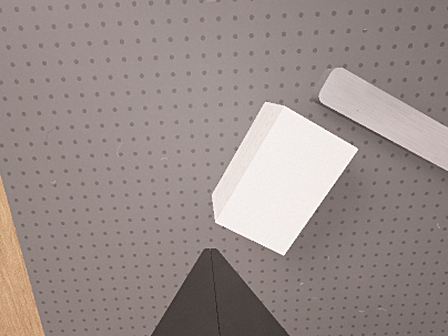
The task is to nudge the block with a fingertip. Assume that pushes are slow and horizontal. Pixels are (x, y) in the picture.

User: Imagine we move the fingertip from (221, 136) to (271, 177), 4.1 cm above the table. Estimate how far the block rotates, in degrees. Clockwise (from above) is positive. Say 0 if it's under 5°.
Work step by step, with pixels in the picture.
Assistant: In the picture, it goes mostly right.
The center of mass is at (274, 175). Projected to the push's height, it's at (281, 183).
The push's line passes through the center of mass.
Pushing right, through the center of mass, slides it with almost no turn.
Answer: 0
